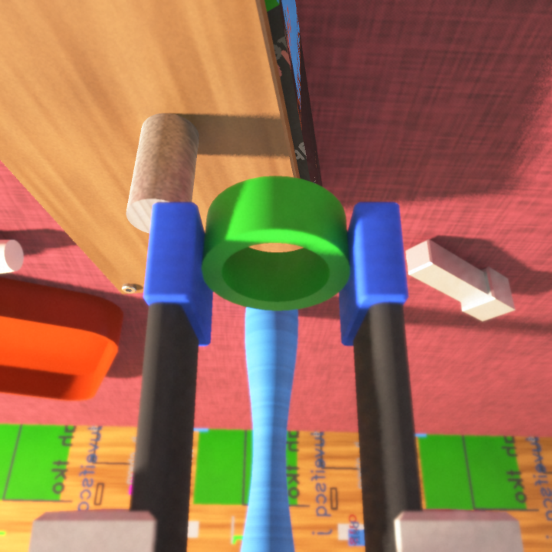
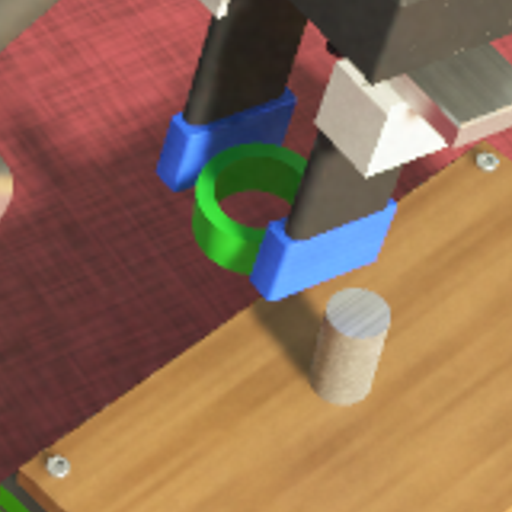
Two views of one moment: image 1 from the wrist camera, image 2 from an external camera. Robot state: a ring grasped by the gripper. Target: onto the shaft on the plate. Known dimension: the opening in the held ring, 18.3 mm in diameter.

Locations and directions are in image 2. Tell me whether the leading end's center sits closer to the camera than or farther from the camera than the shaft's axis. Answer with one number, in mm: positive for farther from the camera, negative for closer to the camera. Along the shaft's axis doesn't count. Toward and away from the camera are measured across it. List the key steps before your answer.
Image 2: leading end at [255, 226], shaft at [358, 313]
Image 1: leading end at [276, 223], shaft at [158, 218]
Let g be the gap along the axis, d the offset away from image 2's camera, and s the offset to the right in image 2
s ≈ -23.7 mm
In image 2 it looks 11.4 mm out along the axis: 0.63 g + 0.78 d + 0.03 s = 11.4
In image 1 it looks 20.7 mm across the axis (right is positive): 0.85 d - 0.53 s = 20.7
Solving: g = 7.4 mm, d = 9.6 mm
Answer: 9.6

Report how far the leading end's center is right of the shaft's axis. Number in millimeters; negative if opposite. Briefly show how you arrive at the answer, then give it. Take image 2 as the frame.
Leading end at [255, 226], shaft at [358, 313]
Gap along the axis ≈ 7.3 mm
Pushed straight on, it lands at [250, 248]
Its miss has a component of 120.9 px left
Scale that way ≈ 5.09 px/mm
Offset = 120.9 / 5.09 = 23.8 mm
Answer: -23.8

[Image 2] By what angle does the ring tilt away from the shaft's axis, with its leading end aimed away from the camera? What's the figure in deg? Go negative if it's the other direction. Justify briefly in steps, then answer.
Leading end at [255, 226]
10 mm back along its center line: [260, 195]
If it were straight, that would be at [262, 194]
The difference has a component of 1.6 px closer to the camera
At about 3.85 px/mm, that's 1.6 / 3.85 = 0.4 mm
Its back end leans asin(0.4 / 10) = 2° that way, so its leading end points farther from the camera
Answer: 2

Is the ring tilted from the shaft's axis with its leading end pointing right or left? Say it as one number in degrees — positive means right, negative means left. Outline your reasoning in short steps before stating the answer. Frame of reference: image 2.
Leading end at [255, 226]
10 mm back along its center line: [260, 195]
If it were straight, that would be at [262, 194]
The difference has a component of 2.1 px left
At about 5.15 px/mm, that's 2.1 / 5.15 = 0.4 mm
Its back end leans asin(0.4 / 10) = 2° that way, so its leading end points right
Answer: 2
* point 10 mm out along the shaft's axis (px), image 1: [152, 260]
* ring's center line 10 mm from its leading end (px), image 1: [275, 269]
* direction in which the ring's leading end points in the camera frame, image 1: [0.01, -0.84, 0.54]
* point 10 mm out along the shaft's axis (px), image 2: [367, 282]
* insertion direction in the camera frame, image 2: [0.03, 0.60, 0.80]
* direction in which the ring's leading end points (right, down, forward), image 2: [0.09, 0.58, 0.81]
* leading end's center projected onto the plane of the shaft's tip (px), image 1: [276, 191]

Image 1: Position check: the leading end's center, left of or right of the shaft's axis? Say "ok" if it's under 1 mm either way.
right
